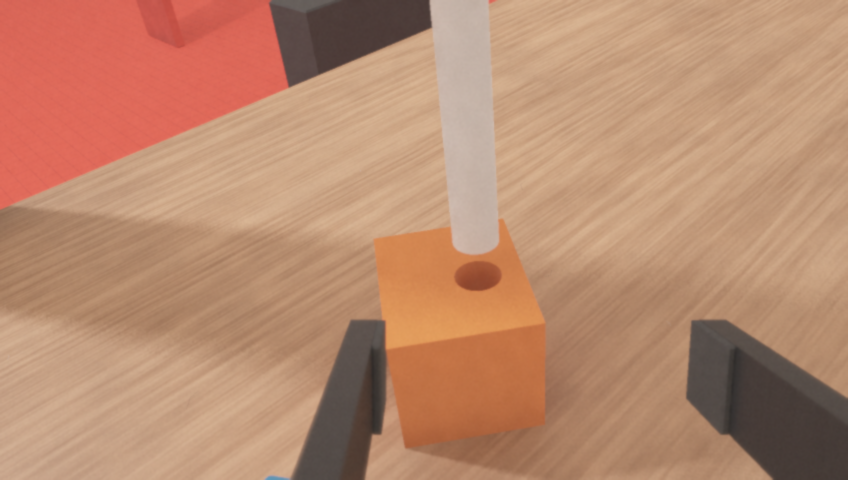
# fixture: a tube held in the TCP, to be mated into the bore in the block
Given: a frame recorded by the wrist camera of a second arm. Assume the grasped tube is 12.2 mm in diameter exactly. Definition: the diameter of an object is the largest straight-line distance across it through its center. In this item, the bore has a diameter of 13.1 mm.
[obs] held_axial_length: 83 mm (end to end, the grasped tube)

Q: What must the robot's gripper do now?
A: It's lined up and straight, so guide it straight in.

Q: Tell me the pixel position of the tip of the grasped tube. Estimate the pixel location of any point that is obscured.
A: (475, 240)

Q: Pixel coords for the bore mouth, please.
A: (477, 275)

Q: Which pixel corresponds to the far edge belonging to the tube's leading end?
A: (474, 227)

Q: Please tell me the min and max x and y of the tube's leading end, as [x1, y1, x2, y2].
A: [452, 227, 498, 254]

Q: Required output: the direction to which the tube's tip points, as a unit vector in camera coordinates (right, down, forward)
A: [0.10, 0.81, 0.58]

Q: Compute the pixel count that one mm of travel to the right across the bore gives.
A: 3.7

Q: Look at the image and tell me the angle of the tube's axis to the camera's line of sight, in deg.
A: 54 degrees

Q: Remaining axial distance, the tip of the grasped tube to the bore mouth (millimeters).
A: 11.9 mm

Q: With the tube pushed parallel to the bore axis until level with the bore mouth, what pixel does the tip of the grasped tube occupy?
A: (478, 275)

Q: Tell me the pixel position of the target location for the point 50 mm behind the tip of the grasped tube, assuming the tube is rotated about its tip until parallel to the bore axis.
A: (462, 57)
